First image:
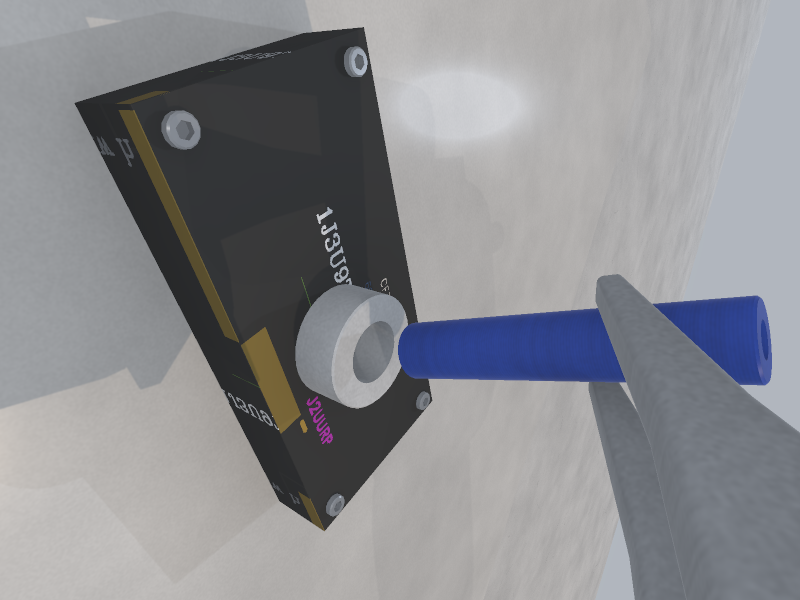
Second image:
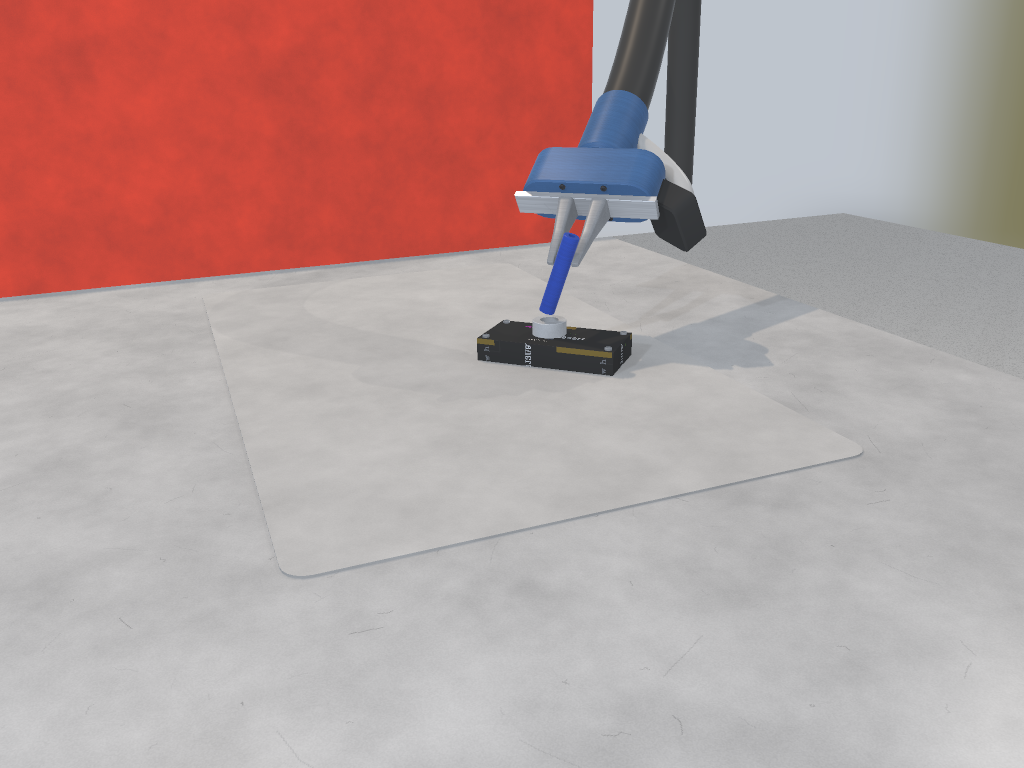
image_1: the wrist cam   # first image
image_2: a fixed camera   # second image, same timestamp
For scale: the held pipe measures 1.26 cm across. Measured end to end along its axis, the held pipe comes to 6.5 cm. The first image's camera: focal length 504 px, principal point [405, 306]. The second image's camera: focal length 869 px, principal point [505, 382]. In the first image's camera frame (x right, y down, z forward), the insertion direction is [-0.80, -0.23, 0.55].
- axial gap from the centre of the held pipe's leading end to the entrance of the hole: 8.5 mm
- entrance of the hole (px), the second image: [549, 319]
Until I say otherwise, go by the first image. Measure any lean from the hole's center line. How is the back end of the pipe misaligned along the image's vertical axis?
Tilted up
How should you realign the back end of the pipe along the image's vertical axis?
Tilt it down
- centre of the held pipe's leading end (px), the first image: [417, 350]
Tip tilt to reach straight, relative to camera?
13° toward the camera.
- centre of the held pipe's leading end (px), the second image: [546, 310]
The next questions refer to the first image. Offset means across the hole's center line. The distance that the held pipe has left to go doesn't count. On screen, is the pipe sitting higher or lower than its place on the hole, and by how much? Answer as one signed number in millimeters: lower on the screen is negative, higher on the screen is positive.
+3.6 mm
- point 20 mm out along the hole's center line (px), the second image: [549, 295]
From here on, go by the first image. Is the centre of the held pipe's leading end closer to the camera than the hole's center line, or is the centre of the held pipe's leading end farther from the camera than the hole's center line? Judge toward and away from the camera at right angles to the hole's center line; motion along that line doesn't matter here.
farther
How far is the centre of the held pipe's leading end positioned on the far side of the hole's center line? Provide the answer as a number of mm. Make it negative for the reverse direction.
+3.5
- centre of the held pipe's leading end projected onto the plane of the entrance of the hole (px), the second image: [546, 321]
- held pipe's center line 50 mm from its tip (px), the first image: [653, 343]
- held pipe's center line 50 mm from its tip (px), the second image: [566, 253]
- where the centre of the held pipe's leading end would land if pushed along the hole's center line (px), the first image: [387, 340]
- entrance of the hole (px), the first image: [374, 352]
